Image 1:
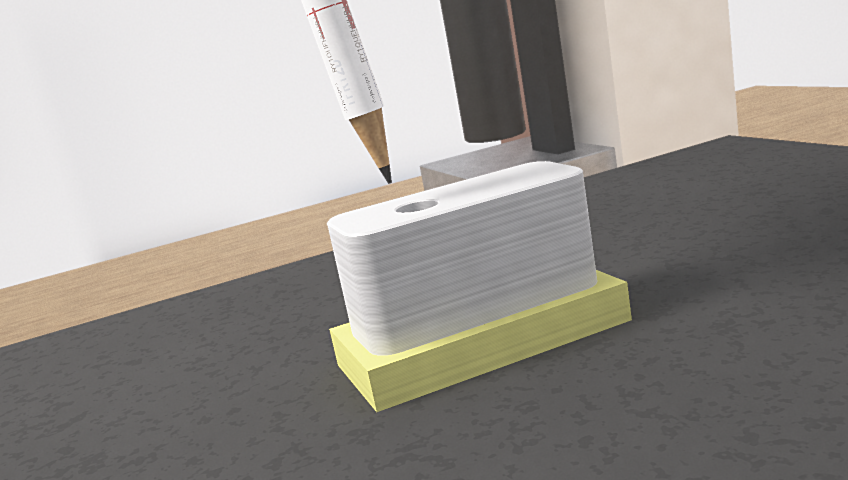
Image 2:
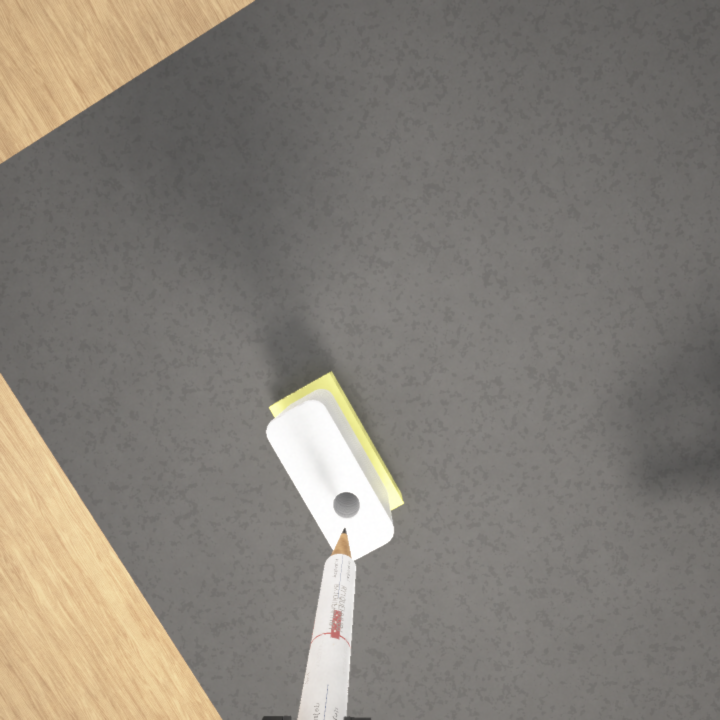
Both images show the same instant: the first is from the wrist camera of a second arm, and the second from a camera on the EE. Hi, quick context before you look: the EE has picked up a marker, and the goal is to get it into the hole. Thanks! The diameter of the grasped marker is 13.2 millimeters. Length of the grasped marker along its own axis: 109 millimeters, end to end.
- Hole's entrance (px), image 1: (416, 205)
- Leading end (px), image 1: (390, 183)
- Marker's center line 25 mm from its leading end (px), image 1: (363, 109)
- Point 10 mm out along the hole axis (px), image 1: (411, 175)
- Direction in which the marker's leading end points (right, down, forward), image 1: [0.33, 0.92, 0.22]
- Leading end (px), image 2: (344, 528)
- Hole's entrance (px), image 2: (346, 505)
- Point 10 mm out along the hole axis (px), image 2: (345, 515)
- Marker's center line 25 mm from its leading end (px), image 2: (339, 569)
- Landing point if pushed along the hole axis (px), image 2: (345, 519)
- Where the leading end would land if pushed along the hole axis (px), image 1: (395, 208)
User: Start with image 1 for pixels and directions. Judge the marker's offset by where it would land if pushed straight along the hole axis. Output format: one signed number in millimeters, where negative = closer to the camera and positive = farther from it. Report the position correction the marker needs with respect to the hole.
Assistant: -1.7
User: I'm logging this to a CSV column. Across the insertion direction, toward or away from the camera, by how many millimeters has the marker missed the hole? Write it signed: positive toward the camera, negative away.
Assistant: -1.7
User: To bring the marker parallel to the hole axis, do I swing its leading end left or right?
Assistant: Left
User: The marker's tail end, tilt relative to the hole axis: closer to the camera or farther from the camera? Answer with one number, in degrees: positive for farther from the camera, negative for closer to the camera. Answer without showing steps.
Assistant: +3.3
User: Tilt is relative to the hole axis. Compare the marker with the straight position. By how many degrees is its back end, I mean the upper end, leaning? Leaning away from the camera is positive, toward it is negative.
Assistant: +3.3°
